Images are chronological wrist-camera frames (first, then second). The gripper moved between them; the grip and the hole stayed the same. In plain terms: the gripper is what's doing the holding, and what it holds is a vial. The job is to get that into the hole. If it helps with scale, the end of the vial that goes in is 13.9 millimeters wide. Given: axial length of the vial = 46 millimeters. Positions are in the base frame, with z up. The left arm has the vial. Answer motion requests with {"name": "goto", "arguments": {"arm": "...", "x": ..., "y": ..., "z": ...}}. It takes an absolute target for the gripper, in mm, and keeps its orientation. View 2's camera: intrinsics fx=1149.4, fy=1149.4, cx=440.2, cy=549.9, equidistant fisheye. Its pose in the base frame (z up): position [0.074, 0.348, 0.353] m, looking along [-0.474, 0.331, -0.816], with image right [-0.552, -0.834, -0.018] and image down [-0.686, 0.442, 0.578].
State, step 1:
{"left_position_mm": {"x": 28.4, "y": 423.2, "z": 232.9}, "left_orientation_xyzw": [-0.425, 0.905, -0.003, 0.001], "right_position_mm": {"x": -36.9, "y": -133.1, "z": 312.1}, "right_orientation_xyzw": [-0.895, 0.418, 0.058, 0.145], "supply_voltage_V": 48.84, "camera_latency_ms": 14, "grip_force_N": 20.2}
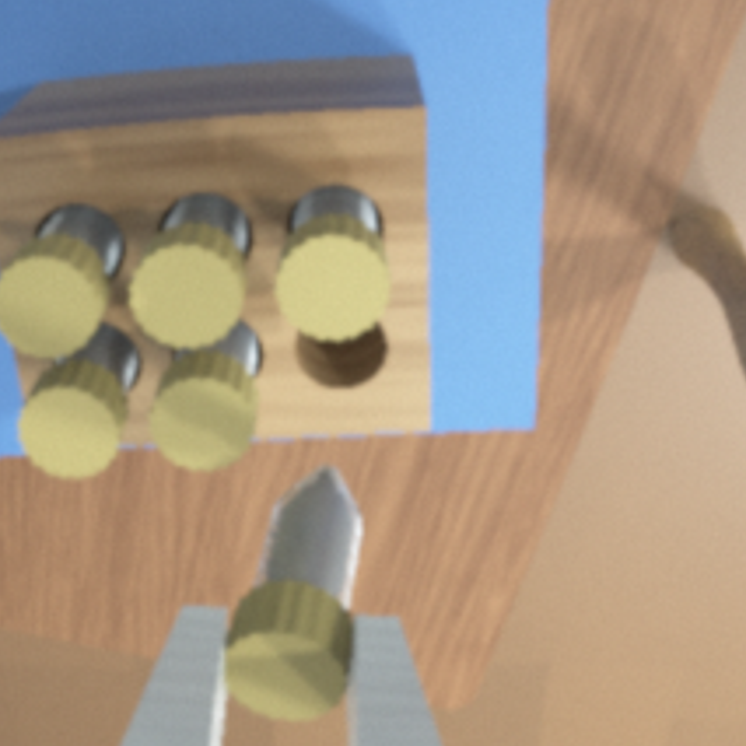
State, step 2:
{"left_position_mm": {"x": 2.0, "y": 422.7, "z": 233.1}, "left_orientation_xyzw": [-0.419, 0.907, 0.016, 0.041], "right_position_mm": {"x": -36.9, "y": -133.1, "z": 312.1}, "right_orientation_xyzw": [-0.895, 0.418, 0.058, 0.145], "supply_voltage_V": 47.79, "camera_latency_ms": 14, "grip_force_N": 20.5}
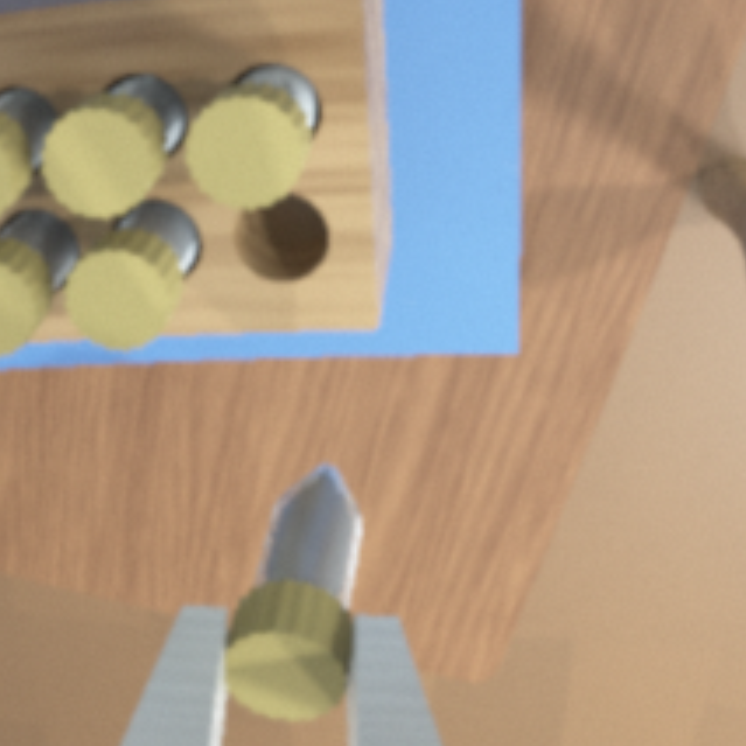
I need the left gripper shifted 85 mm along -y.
{"name": "goto", "arguments": {"arm": "left", "x": 2.0, "y": 337.7, "z": 233.1}}
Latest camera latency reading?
14 ms
